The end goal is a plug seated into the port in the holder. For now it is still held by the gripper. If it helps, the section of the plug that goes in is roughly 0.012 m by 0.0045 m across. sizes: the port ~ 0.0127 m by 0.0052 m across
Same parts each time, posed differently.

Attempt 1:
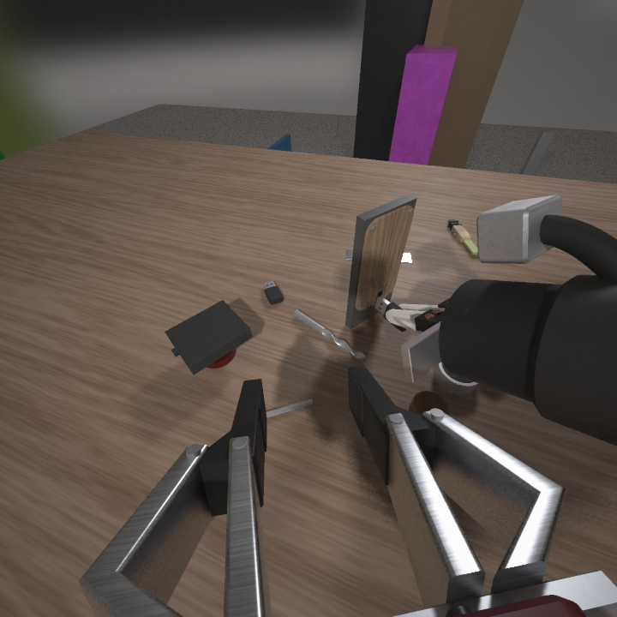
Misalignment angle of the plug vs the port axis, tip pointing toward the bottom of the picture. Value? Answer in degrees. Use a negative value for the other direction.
0

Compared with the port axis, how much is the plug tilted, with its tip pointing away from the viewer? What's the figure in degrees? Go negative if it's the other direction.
0

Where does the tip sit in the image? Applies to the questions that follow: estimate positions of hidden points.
[377, 301]

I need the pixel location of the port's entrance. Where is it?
[379, 296]

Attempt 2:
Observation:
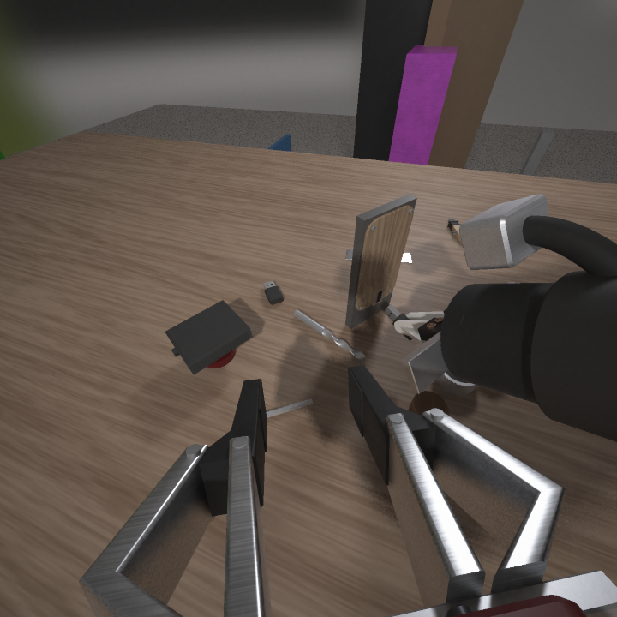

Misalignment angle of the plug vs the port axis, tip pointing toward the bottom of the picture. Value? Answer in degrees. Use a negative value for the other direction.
-7

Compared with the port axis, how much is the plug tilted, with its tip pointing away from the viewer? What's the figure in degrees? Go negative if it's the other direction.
-17

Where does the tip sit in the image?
[387, 308]

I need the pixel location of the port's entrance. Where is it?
[379, 296]

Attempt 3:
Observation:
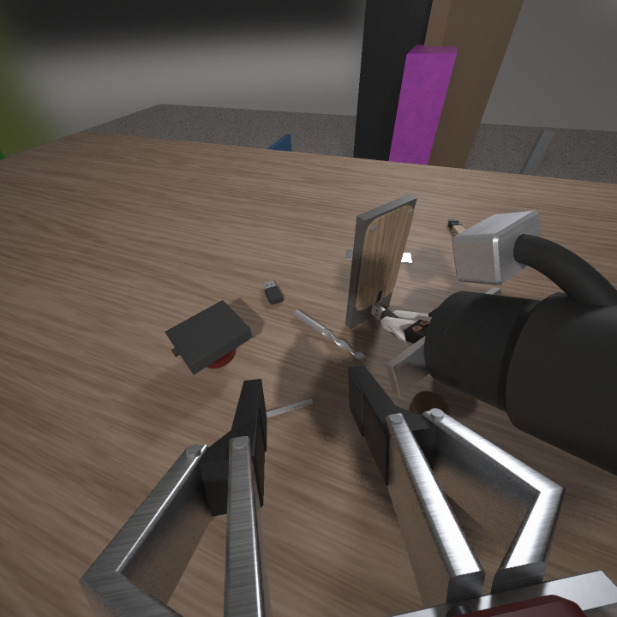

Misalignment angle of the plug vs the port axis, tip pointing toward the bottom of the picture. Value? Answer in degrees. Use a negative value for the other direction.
0

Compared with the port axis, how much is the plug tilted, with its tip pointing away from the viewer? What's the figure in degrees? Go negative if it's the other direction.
0

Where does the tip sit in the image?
[373, 307]

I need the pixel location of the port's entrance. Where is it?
[379, 296]

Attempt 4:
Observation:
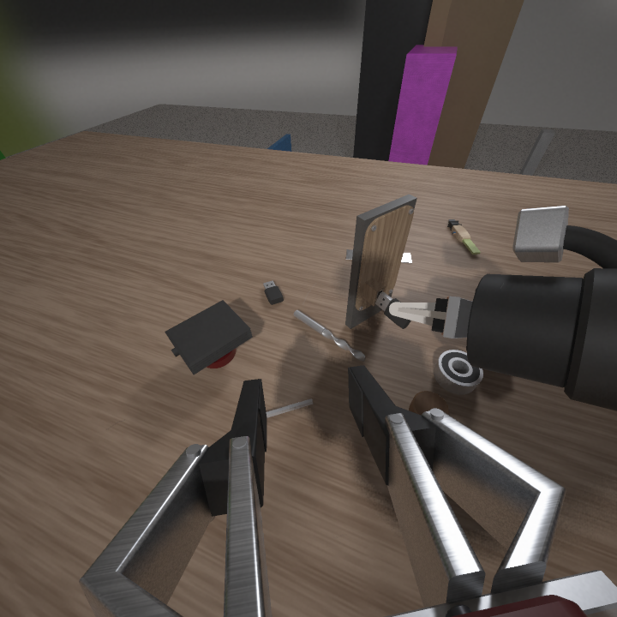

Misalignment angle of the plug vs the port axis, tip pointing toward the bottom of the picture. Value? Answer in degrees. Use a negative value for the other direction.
-1

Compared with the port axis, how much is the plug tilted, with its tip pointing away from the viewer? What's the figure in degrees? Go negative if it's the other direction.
-3

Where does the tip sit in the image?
[379, 297]

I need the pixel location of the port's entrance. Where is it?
[379, 296]

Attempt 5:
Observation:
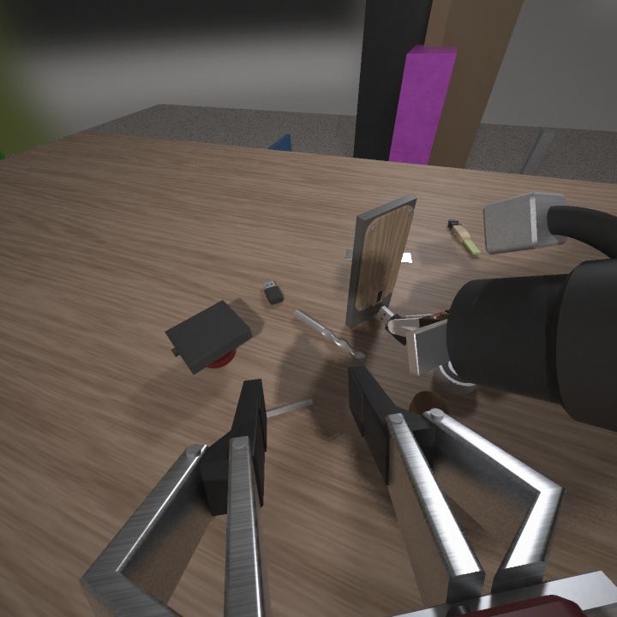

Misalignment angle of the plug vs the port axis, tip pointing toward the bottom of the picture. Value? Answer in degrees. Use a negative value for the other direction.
-3

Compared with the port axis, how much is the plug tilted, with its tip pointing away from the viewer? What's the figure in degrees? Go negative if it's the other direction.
-8

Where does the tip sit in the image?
[379, 311]

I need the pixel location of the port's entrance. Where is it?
[379, 296]

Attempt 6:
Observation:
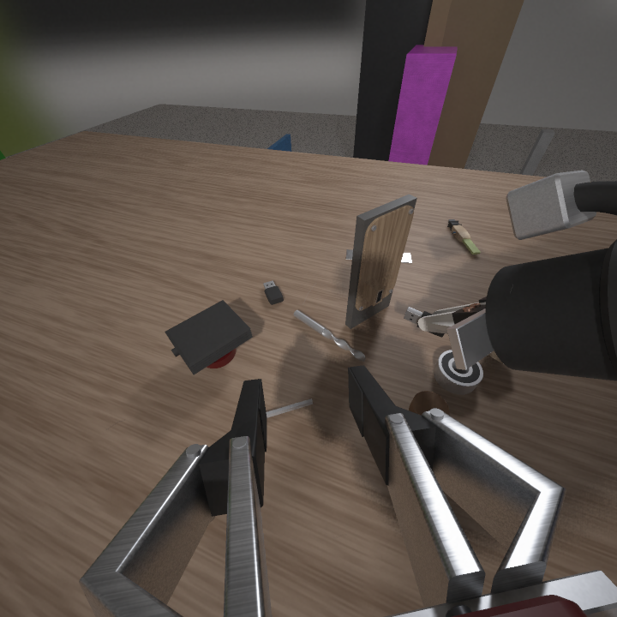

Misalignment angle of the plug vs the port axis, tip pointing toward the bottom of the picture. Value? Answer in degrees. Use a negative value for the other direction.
14

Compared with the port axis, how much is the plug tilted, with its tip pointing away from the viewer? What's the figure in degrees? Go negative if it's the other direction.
-16

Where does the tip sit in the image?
[406, 312]

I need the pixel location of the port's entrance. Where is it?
[379, 296]

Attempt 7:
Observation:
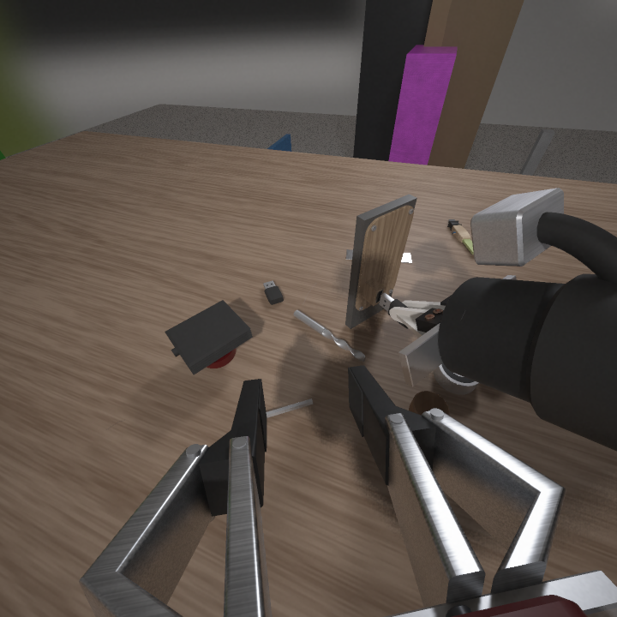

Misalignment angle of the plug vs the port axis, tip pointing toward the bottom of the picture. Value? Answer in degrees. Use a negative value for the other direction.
0

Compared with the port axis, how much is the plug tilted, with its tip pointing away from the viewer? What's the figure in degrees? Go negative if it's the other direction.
0

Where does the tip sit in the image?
[381, 298]

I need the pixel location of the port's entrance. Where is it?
[379, 296]

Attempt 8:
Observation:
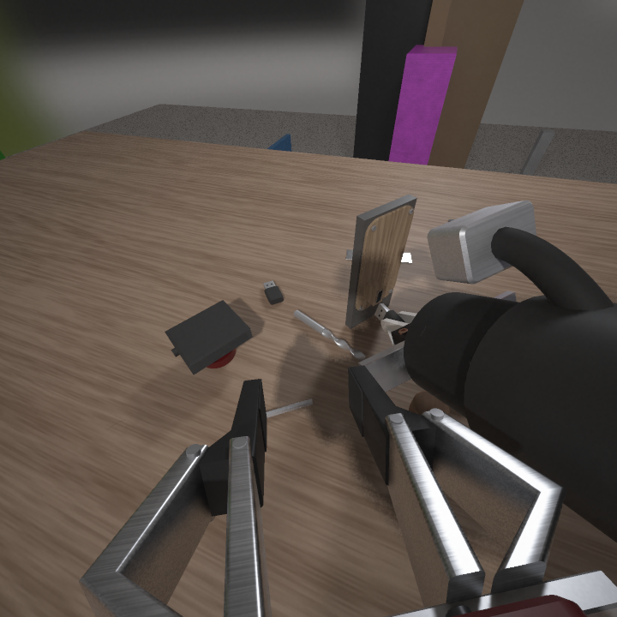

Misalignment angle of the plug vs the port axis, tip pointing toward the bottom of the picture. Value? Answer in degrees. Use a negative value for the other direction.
-6

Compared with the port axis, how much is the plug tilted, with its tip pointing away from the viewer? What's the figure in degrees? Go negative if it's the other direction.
10

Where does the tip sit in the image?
[378, 308]

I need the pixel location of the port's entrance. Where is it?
[379, 296]
